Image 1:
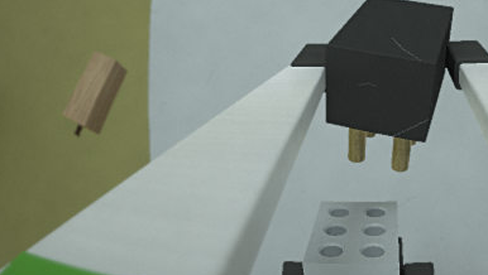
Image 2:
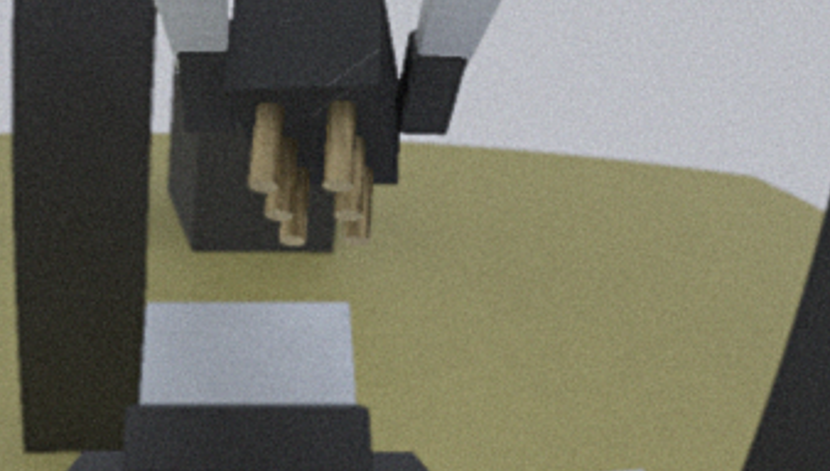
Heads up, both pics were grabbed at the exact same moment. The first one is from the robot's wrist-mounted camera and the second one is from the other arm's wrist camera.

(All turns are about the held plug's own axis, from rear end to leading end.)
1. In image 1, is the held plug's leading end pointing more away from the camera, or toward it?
away
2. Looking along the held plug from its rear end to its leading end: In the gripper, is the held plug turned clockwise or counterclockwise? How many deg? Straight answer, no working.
clockwise, 14 degrees
